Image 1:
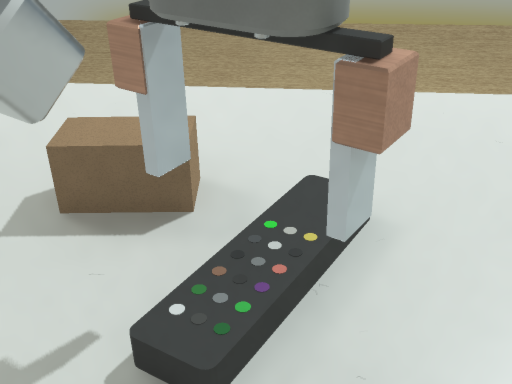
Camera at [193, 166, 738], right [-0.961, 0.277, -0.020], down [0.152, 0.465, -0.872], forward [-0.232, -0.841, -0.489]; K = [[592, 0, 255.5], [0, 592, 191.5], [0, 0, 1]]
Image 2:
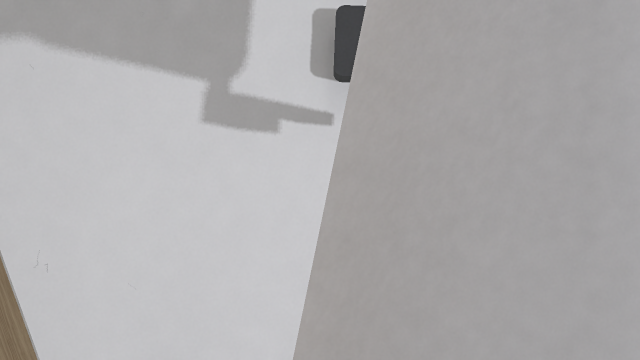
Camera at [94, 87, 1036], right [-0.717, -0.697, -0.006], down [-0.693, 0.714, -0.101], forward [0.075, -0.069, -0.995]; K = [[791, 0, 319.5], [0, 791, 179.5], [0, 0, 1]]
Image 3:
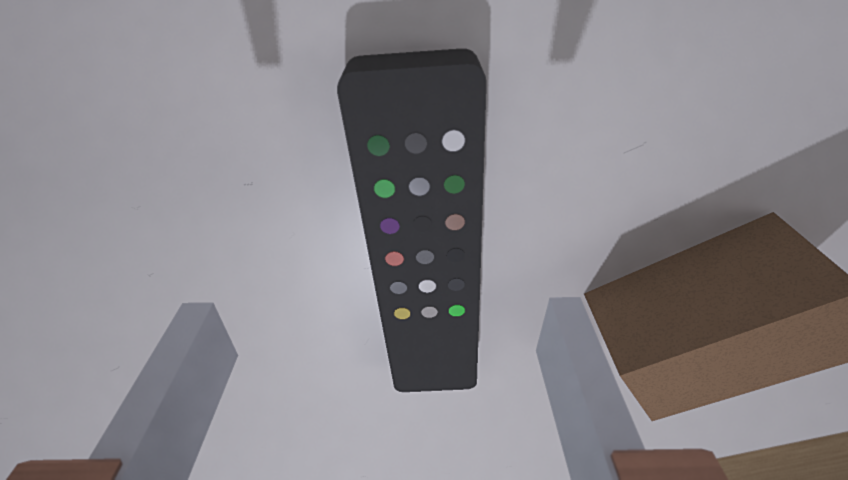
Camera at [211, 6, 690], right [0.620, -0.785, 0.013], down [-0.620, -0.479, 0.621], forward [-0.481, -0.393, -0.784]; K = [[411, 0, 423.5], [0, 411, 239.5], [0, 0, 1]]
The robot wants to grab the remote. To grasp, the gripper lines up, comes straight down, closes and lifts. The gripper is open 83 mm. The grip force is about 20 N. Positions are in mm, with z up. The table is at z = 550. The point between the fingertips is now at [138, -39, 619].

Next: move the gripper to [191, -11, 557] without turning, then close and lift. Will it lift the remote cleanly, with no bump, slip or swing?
No
